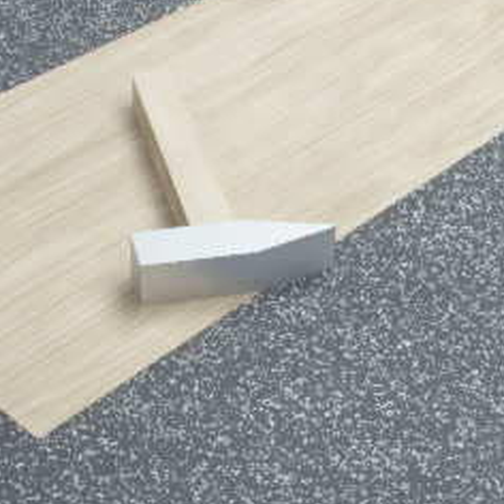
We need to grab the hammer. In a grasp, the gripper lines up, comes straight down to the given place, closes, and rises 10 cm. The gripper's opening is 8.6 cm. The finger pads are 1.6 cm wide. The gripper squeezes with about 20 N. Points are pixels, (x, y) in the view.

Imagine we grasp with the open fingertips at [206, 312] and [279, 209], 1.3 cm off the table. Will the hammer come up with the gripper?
Yes
